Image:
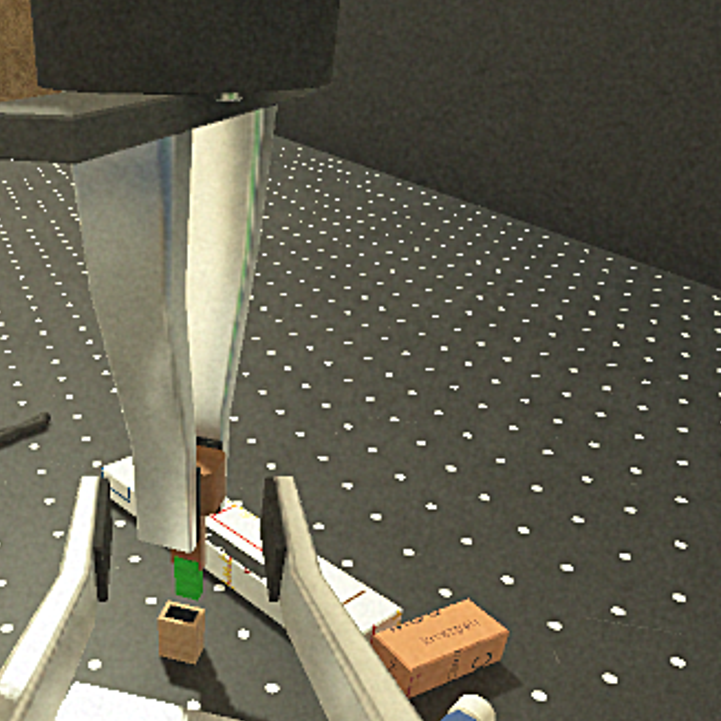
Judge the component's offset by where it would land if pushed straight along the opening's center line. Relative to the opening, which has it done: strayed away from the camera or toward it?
away
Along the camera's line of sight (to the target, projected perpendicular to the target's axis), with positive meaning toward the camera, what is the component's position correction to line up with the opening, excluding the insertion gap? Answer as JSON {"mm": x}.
{"mm": 3.4}
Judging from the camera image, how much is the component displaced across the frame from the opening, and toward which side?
2.4 mm toward the right
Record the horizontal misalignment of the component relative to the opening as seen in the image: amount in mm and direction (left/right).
2.4 mm right
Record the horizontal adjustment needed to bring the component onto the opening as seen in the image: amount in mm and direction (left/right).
2.4 mm left
